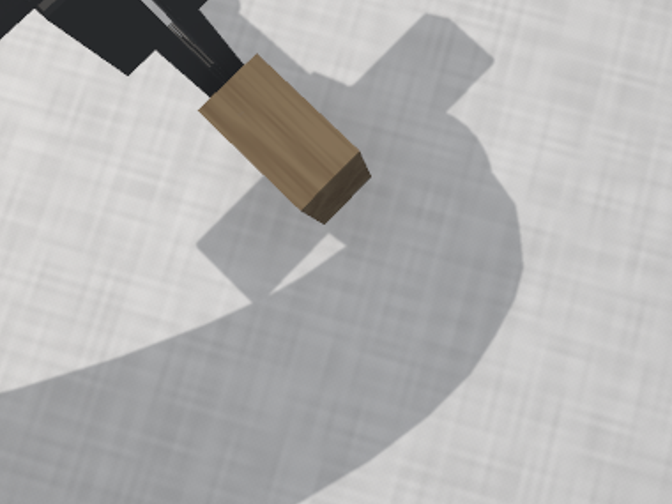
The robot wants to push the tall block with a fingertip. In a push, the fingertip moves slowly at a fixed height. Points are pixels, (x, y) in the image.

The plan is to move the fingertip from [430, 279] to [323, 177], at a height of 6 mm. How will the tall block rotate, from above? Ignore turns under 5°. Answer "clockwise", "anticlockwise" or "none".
none
